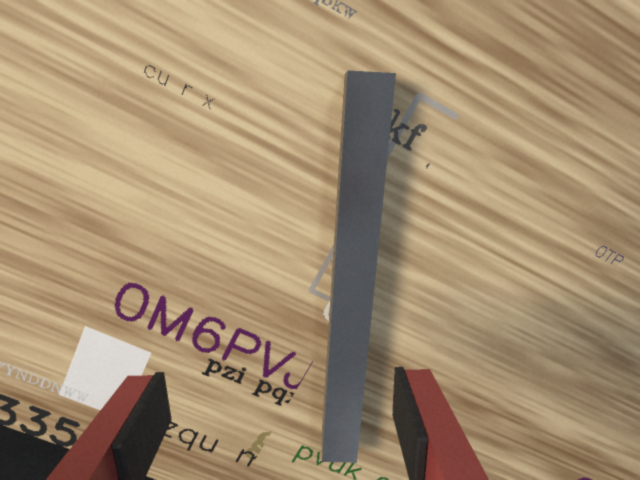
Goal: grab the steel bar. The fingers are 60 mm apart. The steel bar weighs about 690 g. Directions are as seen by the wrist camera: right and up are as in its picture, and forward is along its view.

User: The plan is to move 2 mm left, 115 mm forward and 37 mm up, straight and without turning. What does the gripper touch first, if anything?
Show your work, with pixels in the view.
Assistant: Path of the gripper's tip: (281, 393) to (297, 246)
Height above the table: 121 mm to 0 mm
After 103 mm, a finger hits the steel bar at (358, 242).
Answer: The steel bar

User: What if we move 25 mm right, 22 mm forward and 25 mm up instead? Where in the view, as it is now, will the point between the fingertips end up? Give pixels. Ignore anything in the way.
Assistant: (366, 288)

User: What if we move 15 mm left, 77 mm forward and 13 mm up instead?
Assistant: (265, 301)

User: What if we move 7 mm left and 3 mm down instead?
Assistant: (253, 403)

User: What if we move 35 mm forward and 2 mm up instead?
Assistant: (290, 351)

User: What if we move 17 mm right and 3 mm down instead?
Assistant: (344, 402)

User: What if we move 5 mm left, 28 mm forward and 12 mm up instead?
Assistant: (274, 326)
